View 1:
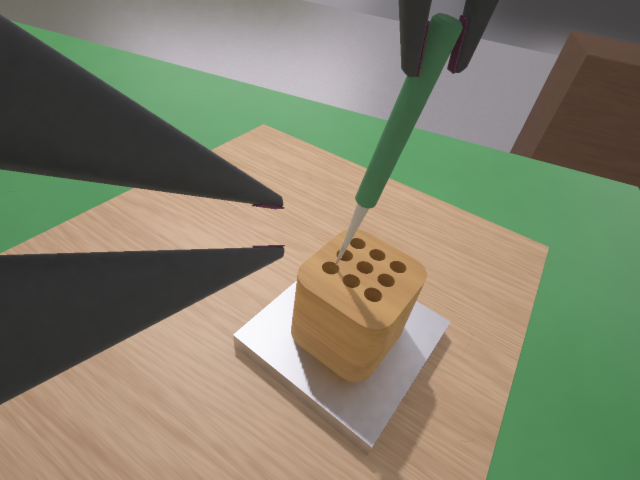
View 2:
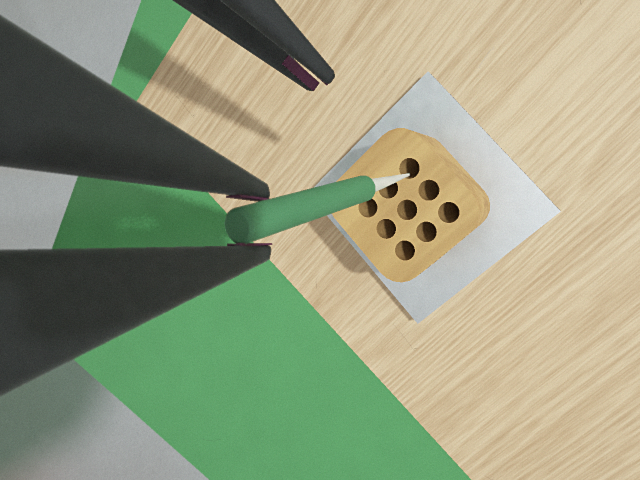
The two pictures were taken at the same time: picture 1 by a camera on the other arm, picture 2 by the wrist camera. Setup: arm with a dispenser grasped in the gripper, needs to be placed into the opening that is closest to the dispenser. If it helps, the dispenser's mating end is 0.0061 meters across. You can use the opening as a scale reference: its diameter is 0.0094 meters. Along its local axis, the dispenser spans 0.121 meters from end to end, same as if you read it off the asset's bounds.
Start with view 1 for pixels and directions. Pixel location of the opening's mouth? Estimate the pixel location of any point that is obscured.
(330, 267)
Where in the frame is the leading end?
(336, 264)
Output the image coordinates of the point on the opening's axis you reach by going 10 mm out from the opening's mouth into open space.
(333, 254)
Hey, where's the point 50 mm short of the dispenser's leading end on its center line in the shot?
(368, 194)
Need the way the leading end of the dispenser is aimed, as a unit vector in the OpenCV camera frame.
[-0.25, 0.65, 0.72]
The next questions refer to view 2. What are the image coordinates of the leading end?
(408, 174)
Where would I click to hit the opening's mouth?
(409, 168)
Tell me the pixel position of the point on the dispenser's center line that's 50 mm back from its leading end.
(359, 189)
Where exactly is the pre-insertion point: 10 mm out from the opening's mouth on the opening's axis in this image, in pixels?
(403, 168)
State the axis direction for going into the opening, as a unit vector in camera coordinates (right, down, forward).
[0.39, -0.11, 0.91]
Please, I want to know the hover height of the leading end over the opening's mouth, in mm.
2 mm
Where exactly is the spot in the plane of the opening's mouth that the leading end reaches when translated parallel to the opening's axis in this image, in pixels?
(409, 174)
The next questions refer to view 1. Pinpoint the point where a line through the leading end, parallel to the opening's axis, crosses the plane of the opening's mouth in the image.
(335, 267)
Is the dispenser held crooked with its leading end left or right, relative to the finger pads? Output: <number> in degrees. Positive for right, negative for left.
-12
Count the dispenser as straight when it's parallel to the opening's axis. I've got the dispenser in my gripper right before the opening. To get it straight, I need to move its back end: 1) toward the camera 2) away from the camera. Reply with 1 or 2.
2
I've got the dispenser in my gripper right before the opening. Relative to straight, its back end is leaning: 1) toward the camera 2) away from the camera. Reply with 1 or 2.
1
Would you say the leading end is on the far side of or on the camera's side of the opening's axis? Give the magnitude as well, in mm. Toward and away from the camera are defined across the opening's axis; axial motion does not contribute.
Far side, 1 mm
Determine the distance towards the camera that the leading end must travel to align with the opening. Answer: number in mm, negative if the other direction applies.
+1
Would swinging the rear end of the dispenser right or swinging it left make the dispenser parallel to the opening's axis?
Left
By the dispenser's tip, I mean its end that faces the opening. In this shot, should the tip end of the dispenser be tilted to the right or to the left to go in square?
It should be tilted to the right.
